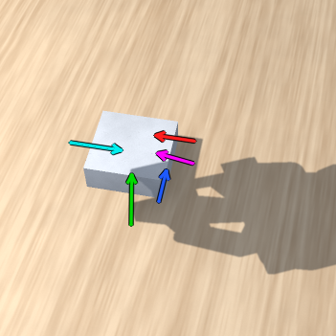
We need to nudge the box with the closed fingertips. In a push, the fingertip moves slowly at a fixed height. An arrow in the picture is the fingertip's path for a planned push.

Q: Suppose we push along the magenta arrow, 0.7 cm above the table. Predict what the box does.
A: It slides, and turns counterclockwise by about 20° (seen from above).
